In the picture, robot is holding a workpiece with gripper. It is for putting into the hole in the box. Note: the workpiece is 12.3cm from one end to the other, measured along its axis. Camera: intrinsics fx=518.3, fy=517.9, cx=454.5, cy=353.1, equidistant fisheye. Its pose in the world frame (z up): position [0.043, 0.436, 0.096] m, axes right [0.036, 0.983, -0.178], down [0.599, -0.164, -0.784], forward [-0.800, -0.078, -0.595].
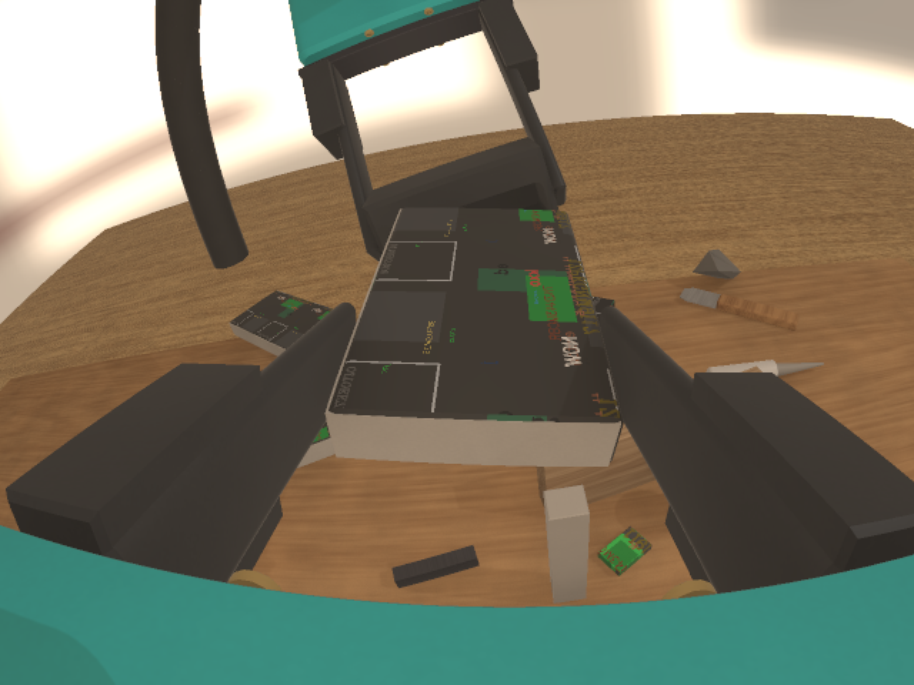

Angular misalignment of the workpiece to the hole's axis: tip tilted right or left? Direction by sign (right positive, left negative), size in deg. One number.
6

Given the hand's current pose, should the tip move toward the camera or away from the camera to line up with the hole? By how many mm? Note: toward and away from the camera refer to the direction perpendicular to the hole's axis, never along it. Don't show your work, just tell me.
away, 0.1 mm

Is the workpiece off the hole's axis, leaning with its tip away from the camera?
no

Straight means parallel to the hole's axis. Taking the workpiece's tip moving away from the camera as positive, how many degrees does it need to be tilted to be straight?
7°

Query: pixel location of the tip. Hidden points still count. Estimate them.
(483, 226)

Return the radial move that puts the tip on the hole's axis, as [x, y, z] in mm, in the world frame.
[0.0, -6.2, -0.2]

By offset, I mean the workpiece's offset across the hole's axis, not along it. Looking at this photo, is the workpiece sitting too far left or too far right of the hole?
It's sitting too far right.

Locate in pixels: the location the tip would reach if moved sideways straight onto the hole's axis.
(469, 229)

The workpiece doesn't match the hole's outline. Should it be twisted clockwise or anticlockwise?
anticlockwise

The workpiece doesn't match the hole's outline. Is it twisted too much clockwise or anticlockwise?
clockwise

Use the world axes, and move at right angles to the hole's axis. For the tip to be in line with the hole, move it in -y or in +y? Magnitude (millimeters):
-y, 6.2 mm

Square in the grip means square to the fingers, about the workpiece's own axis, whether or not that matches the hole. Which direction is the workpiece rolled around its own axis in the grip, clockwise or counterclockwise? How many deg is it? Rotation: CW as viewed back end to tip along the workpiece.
0 deg

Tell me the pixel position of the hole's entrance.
(469, 225)

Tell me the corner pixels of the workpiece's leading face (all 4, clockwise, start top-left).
(401, 208), (567, 212), (563, 246), (403, 242)

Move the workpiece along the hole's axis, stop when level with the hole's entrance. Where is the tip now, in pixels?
(482, 222)

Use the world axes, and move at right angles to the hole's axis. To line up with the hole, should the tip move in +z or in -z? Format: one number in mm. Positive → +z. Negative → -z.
-0.2

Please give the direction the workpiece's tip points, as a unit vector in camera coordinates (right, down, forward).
[0.07, -0.63, 0.77]

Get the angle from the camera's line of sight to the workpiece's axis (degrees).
25 deg

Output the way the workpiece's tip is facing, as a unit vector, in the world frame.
[-0.99, 0.11, 0.02]

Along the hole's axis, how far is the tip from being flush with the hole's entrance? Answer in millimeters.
6.2 mm

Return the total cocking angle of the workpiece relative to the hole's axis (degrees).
10 deg
